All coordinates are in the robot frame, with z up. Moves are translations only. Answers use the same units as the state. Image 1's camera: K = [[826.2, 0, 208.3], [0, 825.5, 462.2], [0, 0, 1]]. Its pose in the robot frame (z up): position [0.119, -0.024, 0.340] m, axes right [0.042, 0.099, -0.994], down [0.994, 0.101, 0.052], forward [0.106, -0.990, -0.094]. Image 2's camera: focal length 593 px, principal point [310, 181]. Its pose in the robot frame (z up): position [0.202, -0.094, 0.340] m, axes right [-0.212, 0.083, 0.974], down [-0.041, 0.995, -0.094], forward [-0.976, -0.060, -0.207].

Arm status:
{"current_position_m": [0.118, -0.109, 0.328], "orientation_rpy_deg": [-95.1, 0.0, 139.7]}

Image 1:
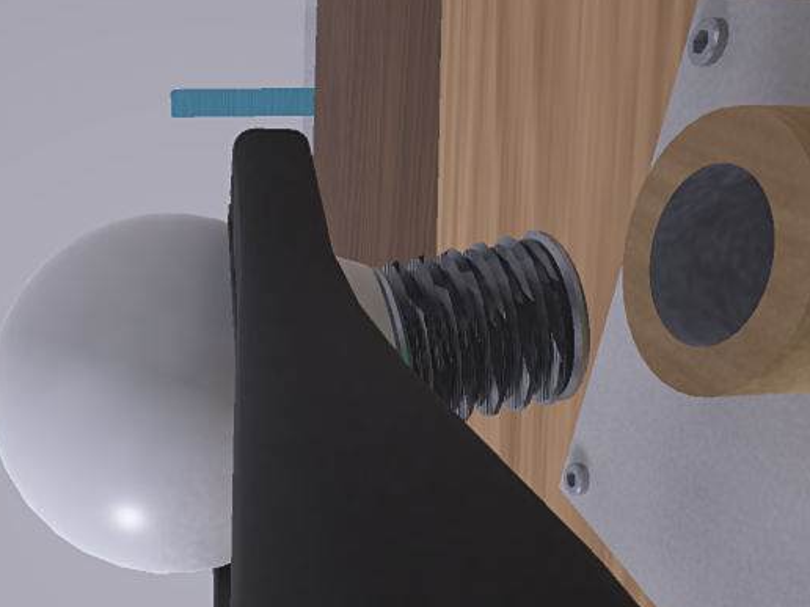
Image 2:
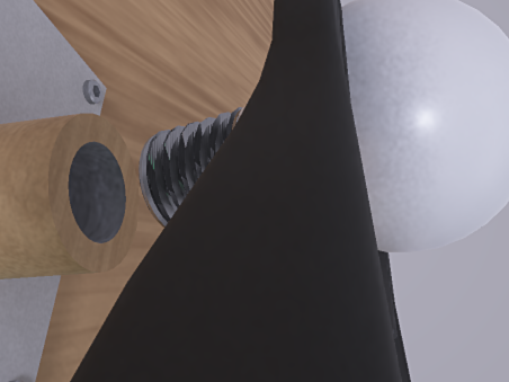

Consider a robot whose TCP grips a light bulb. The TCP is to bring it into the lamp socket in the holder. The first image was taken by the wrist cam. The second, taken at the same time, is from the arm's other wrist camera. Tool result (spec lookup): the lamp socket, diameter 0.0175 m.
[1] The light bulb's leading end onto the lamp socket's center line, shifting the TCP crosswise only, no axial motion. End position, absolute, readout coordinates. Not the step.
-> [0.113, -0.109, 0.328]
